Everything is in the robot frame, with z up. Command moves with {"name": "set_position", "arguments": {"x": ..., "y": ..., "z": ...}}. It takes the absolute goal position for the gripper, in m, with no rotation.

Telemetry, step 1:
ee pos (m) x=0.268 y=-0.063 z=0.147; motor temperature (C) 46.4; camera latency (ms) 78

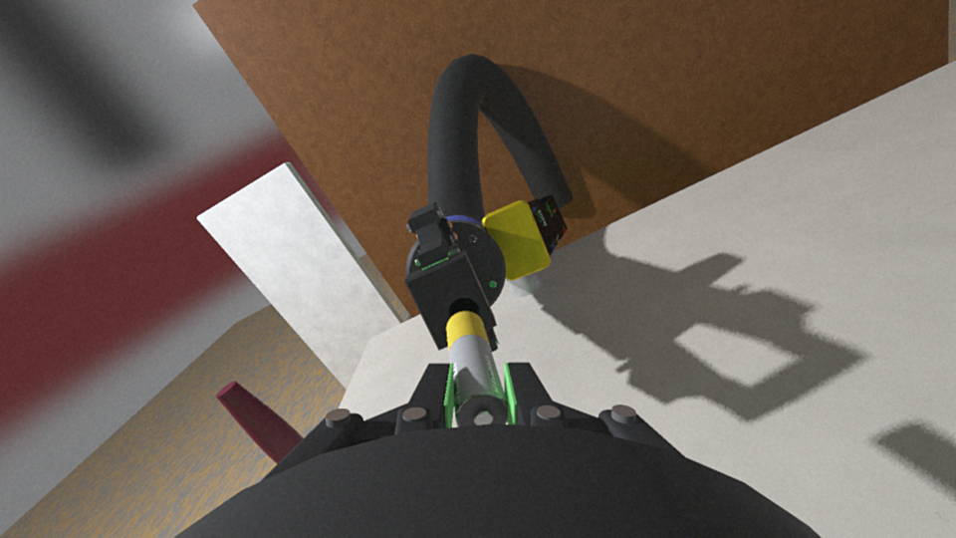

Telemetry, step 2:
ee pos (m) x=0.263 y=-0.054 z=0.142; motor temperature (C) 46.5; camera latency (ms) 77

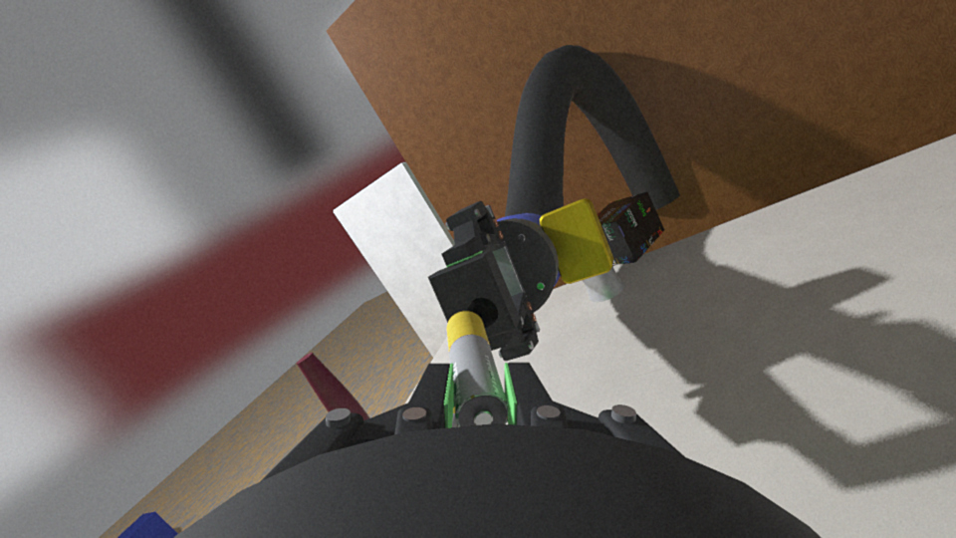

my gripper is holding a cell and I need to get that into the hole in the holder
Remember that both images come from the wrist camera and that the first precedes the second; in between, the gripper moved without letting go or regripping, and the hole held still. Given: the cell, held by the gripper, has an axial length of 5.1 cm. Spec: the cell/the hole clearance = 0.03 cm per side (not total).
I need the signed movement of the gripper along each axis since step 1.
x=-0.005 y=0.009 z=-0.005
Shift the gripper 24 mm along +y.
{"name": "set_position", "arguments": {"x": 0.263, "y": -0.030, "z": 0.142}}
